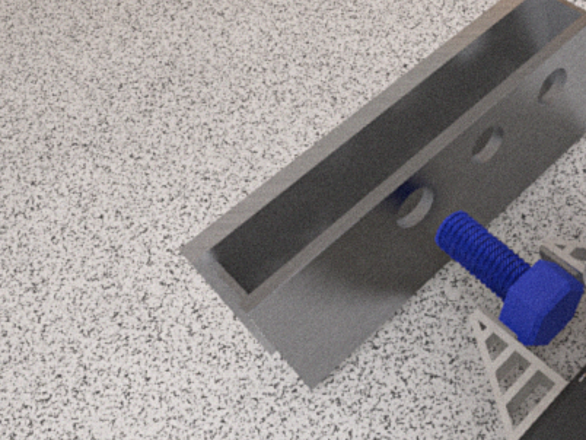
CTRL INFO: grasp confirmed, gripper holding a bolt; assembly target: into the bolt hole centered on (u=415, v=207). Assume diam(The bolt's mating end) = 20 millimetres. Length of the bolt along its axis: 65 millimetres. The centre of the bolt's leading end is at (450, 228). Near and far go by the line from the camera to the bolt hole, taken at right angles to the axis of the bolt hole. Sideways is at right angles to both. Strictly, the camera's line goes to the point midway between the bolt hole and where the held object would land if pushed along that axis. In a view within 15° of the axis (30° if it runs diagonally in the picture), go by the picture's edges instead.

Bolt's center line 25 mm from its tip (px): (489, 260)
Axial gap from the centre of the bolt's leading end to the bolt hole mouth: 9 mm
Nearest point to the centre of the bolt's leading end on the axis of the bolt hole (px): (429, 219)
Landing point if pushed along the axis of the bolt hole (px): (436, 216)
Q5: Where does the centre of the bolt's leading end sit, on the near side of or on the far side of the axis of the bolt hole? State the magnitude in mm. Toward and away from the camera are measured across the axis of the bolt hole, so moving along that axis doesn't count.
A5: 19 mm to the far side
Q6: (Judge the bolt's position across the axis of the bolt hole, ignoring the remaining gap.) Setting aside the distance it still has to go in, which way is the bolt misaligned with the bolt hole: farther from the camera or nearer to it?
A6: Farther
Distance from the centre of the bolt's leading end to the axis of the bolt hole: 20 mm
